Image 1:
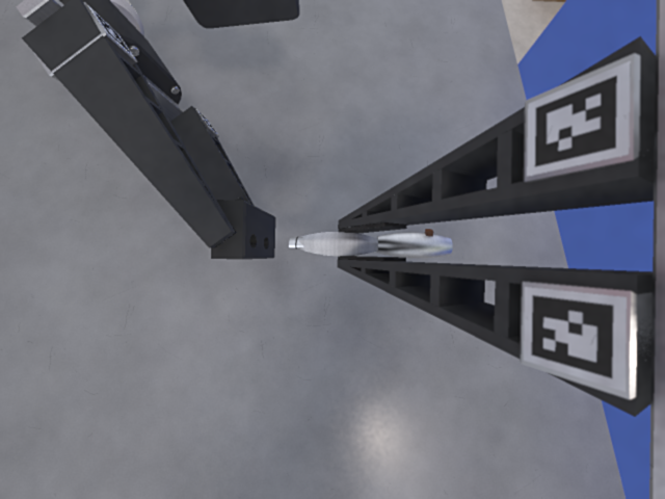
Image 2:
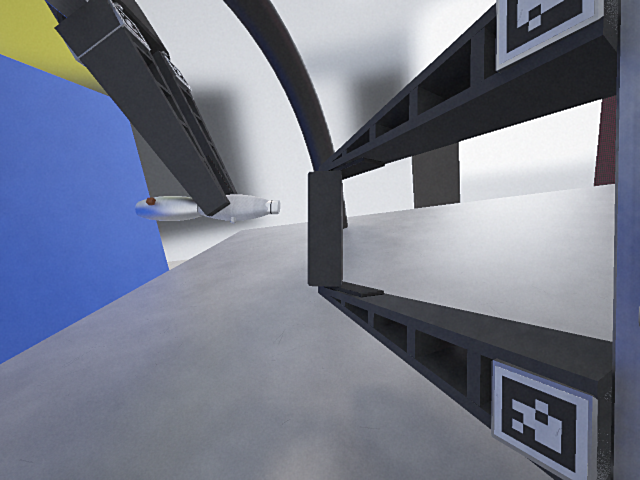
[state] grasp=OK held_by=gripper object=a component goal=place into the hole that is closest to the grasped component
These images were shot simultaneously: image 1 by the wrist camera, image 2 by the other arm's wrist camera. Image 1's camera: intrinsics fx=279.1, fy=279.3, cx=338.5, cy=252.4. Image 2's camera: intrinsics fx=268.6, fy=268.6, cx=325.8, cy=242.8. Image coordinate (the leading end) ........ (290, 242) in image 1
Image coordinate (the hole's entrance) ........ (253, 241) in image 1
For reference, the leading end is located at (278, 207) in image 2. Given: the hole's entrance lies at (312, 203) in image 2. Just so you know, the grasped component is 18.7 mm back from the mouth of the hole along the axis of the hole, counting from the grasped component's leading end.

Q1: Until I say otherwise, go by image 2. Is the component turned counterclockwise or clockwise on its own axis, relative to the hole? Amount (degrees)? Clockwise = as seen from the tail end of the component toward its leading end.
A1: counterclockwise, 27°
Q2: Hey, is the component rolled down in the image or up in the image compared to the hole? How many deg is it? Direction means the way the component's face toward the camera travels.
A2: up, 27°
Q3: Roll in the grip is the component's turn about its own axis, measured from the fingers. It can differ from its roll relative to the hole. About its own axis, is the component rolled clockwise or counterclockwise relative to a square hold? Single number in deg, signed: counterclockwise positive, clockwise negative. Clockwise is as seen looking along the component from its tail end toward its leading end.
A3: 27
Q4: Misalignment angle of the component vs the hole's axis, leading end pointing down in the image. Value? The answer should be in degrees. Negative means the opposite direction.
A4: 0
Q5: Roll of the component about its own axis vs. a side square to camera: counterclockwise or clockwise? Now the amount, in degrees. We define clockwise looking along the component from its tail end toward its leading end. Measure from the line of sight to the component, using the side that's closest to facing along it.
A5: Unclear from this view: somewhere between 20° counterclockwise and 50° counterclockwise. I'd look again from closer, or from another side.
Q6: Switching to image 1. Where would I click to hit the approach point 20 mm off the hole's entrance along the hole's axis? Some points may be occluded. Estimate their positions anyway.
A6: (292, 242)
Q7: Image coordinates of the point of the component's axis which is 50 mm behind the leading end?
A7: (387, 244)
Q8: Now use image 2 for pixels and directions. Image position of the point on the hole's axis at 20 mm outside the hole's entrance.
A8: (276, 203)
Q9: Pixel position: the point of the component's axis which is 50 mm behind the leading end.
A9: (192, 208)
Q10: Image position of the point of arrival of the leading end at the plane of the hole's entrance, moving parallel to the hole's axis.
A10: (312, 206)
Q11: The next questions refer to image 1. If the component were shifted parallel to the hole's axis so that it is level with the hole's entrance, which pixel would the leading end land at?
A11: (254, 241)
